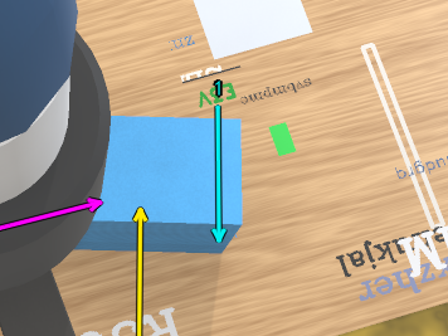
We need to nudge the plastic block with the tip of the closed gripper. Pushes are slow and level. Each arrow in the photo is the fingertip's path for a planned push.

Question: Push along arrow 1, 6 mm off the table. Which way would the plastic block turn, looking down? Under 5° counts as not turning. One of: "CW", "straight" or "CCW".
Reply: CW
